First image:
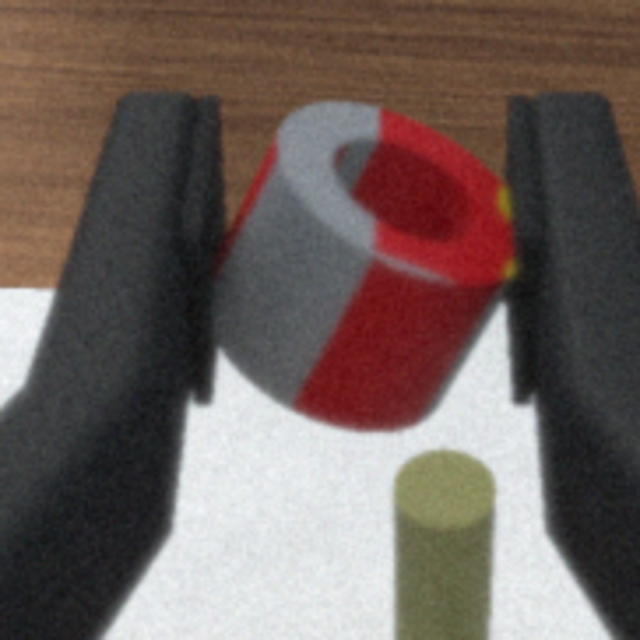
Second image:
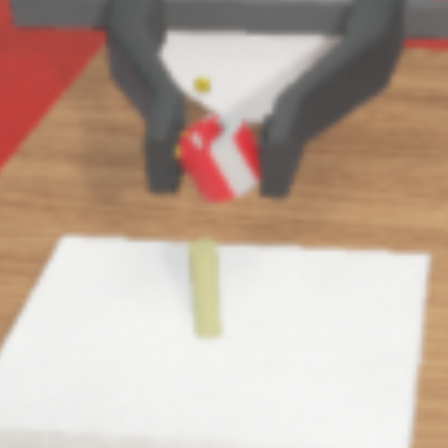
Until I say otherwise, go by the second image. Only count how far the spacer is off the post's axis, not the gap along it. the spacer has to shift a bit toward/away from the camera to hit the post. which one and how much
toward, 0.6 mm
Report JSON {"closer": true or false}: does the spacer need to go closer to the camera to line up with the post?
{"closer": true}
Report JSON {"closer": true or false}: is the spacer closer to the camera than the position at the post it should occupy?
{"closer": false}
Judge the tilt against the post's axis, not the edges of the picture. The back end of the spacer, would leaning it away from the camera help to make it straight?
Yes
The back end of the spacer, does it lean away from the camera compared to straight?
No
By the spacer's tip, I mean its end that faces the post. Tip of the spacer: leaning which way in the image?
Right
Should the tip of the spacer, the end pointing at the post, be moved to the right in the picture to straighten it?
No
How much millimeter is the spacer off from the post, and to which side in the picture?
8.0 mm to the right
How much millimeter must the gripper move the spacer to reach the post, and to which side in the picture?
8.0 mm to the left
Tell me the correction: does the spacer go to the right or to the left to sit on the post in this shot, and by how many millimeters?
To the left, 8.0 millimeters
